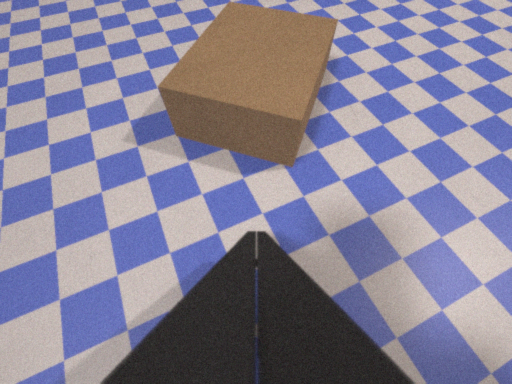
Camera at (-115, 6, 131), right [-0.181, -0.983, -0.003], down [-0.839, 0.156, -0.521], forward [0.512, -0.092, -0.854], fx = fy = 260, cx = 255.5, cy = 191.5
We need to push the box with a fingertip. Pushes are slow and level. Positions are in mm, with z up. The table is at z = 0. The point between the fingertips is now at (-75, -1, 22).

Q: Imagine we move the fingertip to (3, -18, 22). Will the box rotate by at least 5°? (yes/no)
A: no

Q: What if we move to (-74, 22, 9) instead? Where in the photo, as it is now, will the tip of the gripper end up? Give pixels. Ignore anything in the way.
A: (208, 258)

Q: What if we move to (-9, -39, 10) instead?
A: (297, 140)
